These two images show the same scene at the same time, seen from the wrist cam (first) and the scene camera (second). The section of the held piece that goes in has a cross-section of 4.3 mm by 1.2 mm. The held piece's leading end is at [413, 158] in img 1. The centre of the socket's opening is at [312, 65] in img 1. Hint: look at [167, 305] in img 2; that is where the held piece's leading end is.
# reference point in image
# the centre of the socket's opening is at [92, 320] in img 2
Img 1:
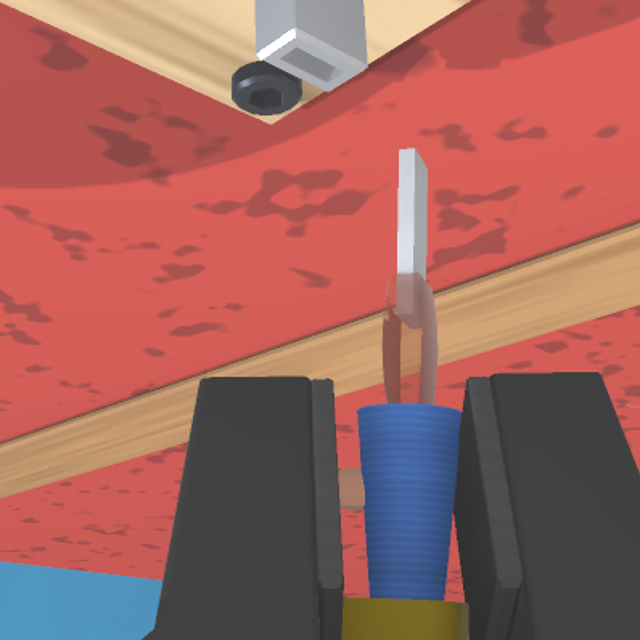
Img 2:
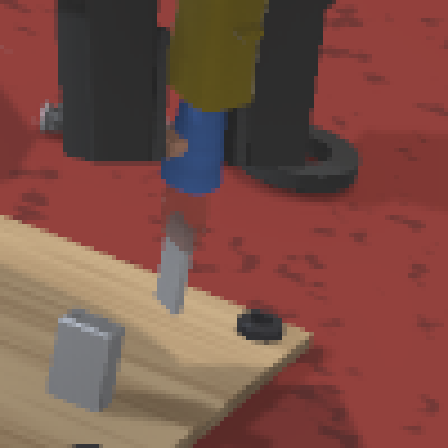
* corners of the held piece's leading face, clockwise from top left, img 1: [399, 148], [415, 147], [427, 167], [412, 169]
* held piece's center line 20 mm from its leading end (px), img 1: [409, 418]
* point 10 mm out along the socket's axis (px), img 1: [318, 184]
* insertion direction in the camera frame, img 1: [-0.01, -0.92, 0.39]
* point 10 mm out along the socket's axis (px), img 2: [105, 248]
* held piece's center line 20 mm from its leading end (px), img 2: [191, 173]
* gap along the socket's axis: 5 mm
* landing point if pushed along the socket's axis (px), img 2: [160, 342]
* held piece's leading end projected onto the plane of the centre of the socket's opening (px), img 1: [409, 101]
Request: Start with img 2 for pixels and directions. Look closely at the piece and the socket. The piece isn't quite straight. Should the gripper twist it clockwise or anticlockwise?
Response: anticlockwise
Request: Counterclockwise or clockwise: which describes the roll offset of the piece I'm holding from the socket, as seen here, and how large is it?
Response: Clockwise, 29°.
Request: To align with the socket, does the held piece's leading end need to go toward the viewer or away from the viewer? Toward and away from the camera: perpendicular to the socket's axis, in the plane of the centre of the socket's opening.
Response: away
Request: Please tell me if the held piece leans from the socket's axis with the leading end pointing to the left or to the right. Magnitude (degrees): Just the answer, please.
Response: right, 1°
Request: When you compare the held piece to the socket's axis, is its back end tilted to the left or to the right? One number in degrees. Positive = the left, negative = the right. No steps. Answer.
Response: 1
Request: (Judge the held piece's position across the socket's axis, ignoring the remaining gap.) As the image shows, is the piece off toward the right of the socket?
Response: Yes
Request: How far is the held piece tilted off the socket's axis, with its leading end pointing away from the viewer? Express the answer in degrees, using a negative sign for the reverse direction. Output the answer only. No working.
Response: 10
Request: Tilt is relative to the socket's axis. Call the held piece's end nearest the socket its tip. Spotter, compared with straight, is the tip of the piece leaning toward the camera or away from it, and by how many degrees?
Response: Away from the camera, 10°
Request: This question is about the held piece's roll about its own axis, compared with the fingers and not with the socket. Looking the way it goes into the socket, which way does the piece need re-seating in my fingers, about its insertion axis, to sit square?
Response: Clockwise
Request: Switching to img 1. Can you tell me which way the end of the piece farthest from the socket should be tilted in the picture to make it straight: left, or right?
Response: Right
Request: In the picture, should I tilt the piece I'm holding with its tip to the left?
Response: Yes
